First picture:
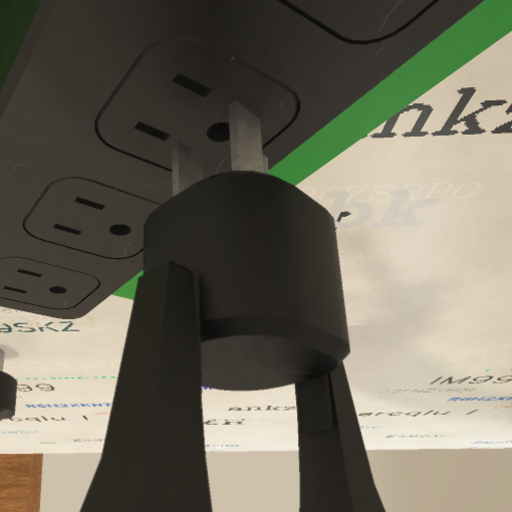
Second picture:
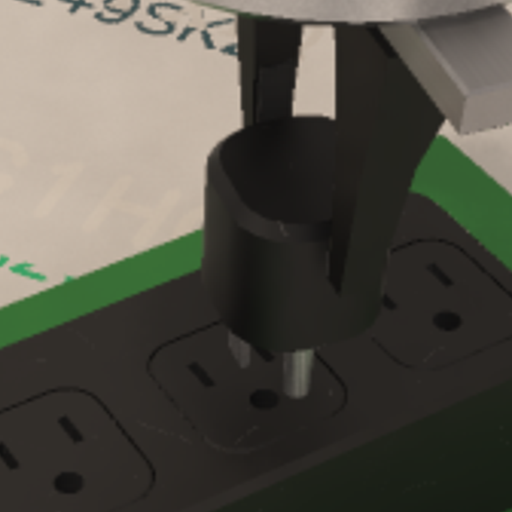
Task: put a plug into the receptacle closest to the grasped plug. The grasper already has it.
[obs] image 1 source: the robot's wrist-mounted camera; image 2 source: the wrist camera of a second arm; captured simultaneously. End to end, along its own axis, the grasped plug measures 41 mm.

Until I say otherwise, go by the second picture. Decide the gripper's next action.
Roll the plug 12° anticlockwise, as seen from its tail end. Shift the plug 6.2 mm to the left and 2.4 mm further from the camera. Then guide it straight in.

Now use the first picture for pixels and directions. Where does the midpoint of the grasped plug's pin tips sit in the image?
(233, 144)

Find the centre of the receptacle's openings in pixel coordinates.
(195, 120)

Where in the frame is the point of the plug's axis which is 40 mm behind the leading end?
(246, 360)

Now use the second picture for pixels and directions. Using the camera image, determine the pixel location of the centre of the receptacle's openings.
(246, 379)

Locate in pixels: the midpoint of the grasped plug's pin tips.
(282, 367)

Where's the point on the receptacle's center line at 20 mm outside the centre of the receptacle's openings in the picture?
(253, 291)

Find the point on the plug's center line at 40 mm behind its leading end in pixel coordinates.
(301, 173)

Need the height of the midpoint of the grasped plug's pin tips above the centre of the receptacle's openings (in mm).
5.4 mm

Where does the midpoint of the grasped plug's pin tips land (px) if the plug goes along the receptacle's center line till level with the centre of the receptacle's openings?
(280, 390)

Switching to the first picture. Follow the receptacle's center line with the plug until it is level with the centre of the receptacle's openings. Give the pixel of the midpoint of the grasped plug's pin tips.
(232, 119)

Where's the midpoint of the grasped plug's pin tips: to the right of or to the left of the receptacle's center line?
Right

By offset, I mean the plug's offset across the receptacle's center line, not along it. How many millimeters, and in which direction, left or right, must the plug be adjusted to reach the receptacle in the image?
6.6 mm, left
